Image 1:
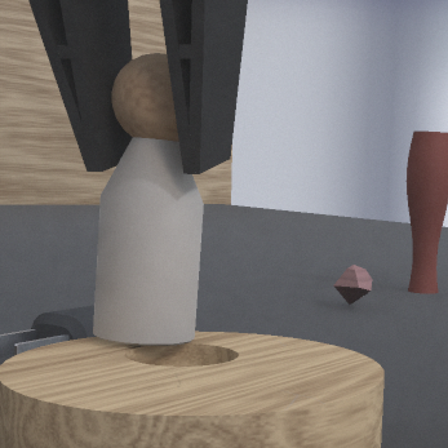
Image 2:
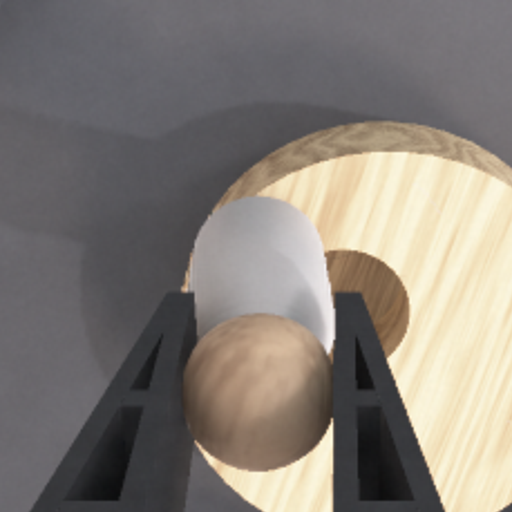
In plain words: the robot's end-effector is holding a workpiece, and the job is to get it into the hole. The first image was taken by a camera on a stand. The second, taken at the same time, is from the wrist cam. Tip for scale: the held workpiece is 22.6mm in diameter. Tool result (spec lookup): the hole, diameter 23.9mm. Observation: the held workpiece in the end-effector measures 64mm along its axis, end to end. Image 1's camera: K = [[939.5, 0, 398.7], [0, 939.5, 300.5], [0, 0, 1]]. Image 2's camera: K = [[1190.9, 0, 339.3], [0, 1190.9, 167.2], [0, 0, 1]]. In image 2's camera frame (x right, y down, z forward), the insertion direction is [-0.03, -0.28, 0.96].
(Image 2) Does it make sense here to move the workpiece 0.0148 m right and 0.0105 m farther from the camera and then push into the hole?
Not yet. Swing the workpiece's back end 2.2° left, pivoting on its leading end. Then make that move, and slide it straight in.
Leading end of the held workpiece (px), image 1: [144, 336]
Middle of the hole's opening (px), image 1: [182, 354]
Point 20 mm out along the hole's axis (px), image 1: [184, 262]
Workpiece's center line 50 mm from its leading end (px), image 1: [157, 117]
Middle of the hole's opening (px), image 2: [342, 313]
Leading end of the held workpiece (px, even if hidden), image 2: [258, 258]
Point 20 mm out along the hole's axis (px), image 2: [346, 362]
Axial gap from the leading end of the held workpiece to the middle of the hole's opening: 0.0007 m
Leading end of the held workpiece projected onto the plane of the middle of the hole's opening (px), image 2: [258, 256]
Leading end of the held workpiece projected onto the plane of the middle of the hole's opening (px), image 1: [144, 339]

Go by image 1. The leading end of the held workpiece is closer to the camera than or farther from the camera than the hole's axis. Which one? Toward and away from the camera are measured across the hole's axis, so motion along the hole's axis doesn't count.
Farther
